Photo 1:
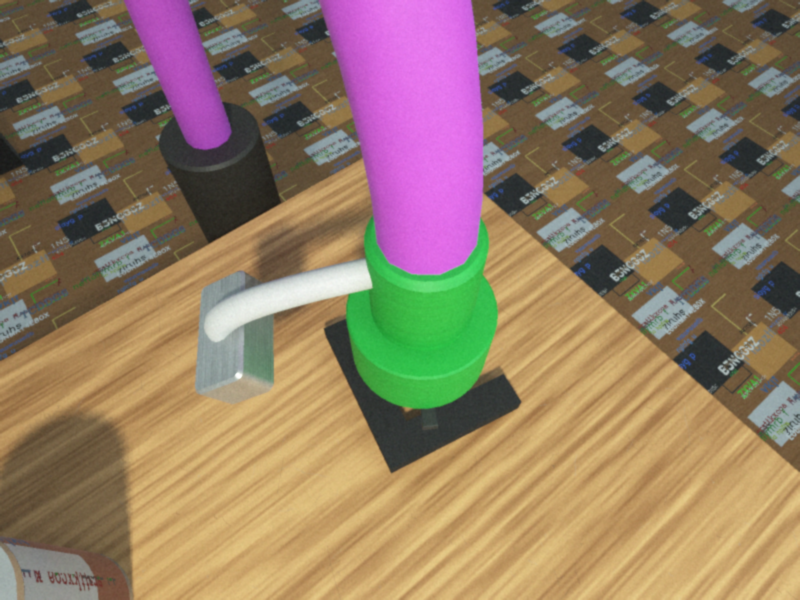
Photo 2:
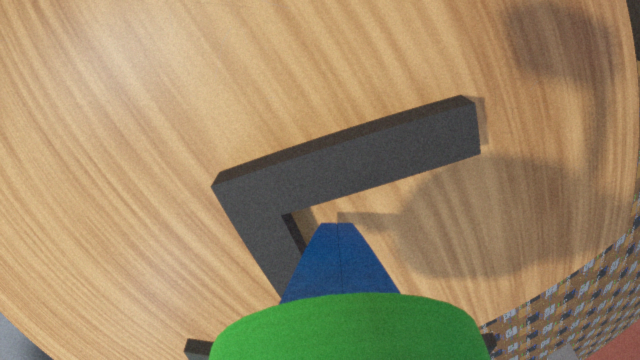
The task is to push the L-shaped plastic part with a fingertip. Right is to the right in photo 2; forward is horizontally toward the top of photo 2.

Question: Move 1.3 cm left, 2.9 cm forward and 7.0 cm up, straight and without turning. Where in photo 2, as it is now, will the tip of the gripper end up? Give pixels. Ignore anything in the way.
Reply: (297, 313)

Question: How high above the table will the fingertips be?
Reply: 7.8 cm

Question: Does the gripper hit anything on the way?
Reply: No
